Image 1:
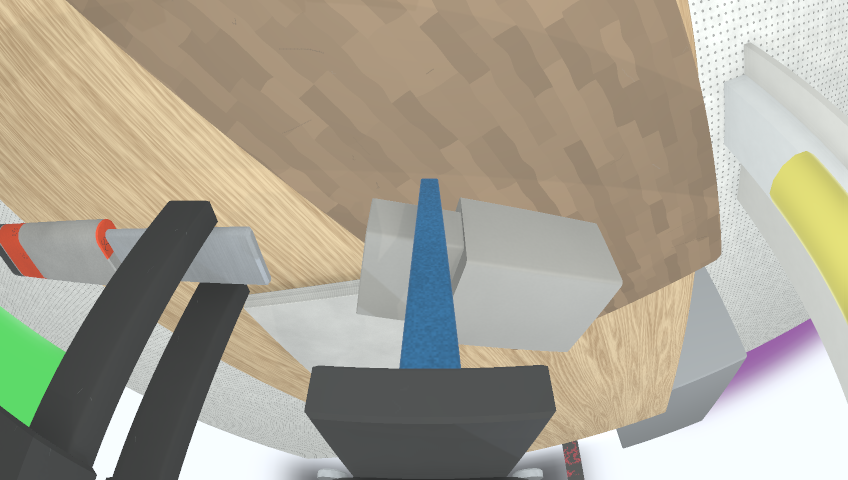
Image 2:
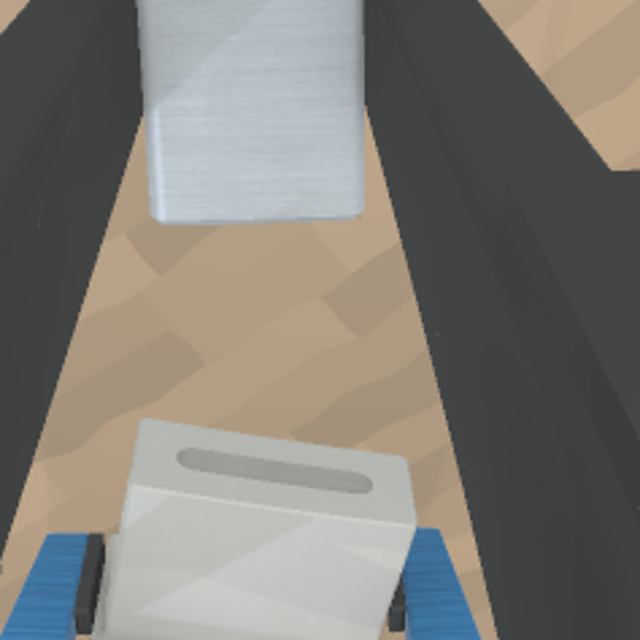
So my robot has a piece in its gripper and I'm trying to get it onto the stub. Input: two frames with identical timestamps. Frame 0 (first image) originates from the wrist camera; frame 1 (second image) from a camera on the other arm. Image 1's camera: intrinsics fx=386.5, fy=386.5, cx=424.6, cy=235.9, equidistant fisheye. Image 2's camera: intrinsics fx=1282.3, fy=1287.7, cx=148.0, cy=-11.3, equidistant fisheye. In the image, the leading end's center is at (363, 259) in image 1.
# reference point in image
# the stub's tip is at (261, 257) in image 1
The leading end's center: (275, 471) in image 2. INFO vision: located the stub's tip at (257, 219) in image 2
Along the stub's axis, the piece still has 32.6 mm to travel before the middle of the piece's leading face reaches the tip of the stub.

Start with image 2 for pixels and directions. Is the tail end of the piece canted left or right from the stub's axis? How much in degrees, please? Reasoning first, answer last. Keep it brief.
Leading end at (275, 471)
20 mm back along its center line: (243, 593)
If it were straight, that would be at (277, 595)
The difference has a component of 33.3 px left
At about 7.9 px/mm, that's 33.3 / 7.9 = 4.2 mm
Its tail end leans asin(4.2 / 20) = 12° that way, so its leading end points right
=> left, 12°
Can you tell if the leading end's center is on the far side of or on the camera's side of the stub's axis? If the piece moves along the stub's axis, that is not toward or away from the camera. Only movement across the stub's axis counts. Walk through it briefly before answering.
Image 2: leading end at (275, 471), stub at (257, 219)
Image 1: leading end at (363, 259), stub at (261, 257)
Let g be the gap along the axis, d the offset away from image 2's camera, and s the offset to the right in image 2
s ≈ 1.3 mm
In image 2 it looks 30.4 mm out along the axis: 0.91 g - 0.42 d = 30.4
In image 1 it looks 28.6 mm out along the axis: 0.91 g + 0.3 d - 0.3 s = 28.6
Solving: g = 32.5 mm, d = -2.0 mm
=> camera's side
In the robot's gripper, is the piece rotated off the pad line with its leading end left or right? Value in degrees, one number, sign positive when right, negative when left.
12
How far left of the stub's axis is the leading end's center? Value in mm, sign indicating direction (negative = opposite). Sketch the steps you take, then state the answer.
Leading end at (275, 471), stub at (257, 219)
Gap along the axis ≈ 32.6 mm
Pushed straight on, it lands at (270, 226)
Its miss has a component of 12.3 px right
Scale that way ≈ 9.2 px/mm
Offset = 12.3 / 9.2 = 1.3 mm
=> -1.3
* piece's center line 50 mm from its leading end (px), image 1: (528, 283)
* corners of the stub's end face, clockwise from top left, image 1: (252, 229), (271, 277), (269, 282), (249, 234)
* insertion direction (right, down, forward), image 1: [-1.00, 0.00, 0.01]
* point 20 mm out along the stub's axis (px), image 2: (262, 374)
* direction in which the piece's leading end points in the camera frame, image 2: [0.15, -0.95, -0.26]
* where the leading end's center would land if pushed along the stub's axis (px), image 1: (257, 258)
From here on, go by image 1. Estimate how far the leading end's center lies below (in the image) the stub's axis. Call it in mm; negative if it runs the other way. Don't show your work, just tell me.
0.4
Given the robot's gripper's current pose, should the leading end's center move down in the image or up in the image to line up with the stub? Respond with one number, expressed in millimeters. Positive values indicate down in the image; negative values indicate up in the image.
-0.4
